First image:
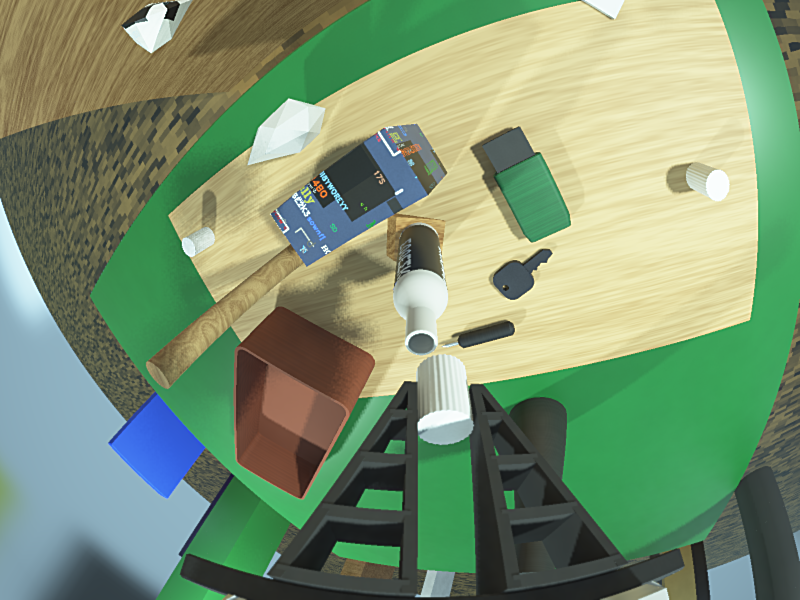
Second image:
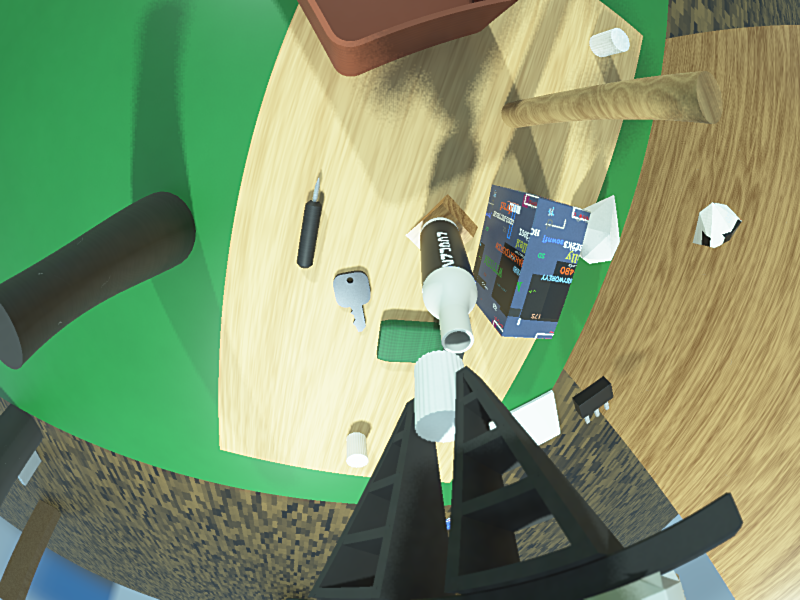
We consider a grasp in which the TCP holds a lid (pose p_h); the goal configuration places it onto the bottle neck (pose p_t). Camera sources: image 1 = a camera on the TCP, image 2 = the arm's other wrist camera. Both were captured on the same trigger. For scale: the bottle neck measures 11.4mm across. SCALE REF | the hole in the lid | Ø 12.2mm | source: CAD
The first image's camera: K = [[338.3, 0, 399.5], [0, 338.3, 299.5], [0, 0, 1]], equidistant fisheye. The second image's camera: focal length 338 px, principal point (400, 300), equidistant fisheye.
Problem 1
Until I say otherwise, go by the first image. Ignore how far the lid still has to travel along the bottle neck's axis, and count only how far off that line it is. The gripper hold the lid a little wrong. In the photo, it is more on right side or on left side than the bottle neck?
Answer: Right side

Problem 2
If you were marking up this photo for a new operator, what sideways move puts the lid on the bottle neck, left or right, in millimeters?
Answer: Left, 6 mm

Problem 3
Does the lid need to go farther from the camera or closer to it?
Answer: Closer to the camera, by 4 mm.

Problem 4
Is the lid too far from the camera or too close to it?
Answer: Too far from the camera, by 4 mm.

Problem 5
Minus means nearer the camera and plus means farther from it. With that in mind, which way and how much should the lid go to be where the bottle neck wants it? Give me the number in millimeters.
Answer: -4 mm
